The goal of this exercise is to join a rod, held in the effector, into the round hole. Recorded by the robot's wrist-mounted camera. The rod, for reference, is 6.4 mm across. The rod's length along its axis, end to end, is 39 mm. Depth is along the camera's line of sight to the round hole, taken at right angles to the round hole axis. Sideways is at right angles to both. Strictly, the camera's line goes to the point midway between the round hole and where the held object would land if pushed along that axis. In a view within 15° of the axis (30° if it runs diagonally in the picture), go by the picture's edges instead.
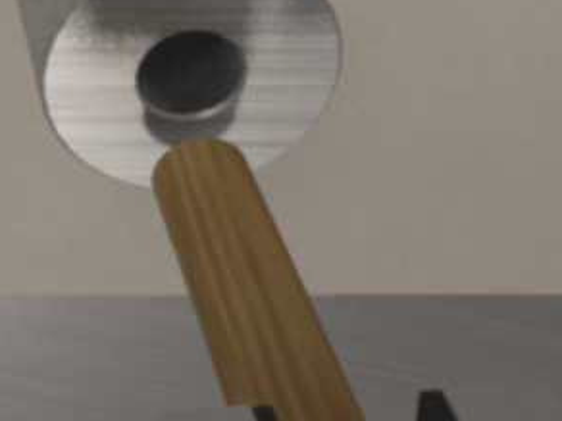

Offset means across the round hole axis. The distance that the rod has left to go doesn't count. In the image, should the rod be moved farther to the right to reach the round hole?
Yes
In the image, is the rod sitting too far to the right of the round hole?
No
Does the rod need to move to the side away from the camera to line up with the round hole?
No
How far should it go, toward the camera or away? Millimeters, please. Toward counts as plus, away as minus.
+5 mm
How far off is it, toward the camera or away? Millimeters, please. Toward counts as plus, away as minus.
-5 mm
